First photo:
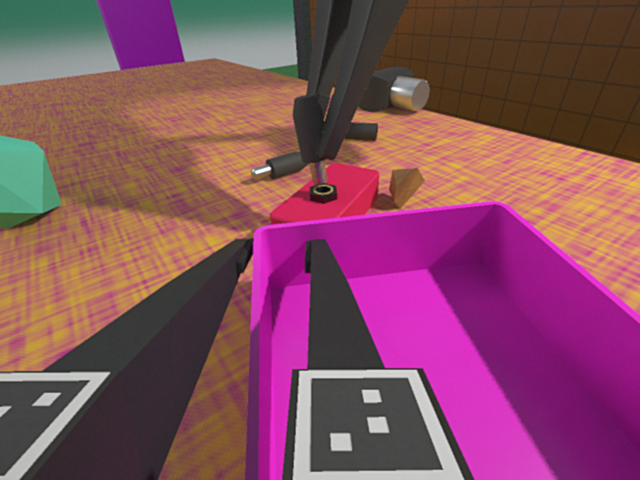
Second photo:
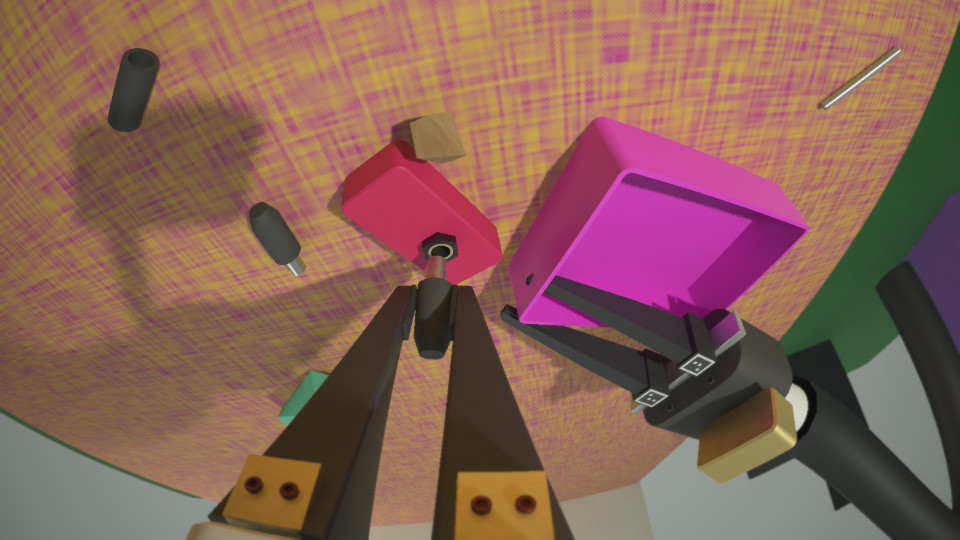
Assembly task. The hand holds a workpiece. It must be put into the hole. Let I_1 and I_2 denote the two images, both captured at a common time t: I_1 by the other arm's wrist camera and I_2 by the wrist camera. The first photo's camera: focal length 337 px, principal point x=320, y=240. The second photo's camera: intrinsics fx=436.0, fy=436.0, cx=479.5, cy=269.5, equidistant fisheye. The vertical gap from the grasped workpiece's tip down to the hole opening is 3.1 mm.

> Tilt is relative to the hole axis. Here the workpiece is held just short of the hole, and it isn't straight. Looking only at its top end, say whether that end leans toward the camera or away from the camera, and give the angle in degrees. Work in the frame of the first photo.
Away from the camera, 5°
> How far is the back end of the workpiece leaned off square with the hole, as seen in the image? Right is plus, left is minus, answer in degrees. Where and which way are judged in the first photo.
-8°
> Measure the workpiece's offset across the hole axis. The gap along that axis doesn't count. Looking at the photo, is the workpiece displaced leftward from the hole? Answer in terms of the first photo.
Yes
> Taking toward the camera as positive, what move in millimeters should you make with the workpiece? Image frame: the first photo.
1.3 mm
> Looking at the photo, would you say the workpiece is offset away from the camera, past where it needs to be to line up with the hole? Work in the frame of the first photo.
Yes
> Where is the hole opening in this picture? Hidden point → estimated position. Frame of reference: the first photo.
x=323, y=189
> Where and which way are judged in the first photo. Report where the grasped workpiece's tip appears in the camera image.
x=320, y=183
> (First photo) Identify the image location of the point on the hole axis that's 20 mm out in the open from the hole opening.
x=321, y=153
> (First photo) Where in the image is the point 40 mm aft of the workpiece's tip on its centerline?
x=305, y=105
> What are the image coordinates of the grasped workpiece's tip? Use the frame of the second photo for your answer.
x=437, y=258
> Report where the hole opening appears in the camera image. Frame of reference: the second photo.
x=440, y=252
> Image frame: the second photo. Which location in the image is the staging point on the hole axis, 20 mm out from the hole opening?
x=444, y=289
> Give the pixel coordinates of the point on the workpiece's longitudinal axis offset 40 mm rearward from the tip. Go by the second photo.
x=432, y=345
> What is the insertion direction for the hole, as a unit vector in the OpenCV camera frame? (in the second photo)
[-0.13, -0.78, 0.61]
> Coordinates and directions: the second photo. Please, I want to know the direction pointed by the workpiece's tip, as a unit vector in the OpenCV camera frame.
[0.00, -0.84, 0.55]
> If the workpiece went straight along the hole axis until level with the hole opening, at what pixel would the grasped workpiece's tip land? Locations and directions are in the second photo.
x=436, y=253
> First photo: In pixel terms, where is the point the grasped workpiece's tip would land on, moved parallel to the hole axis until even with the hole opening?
x=320, y=188
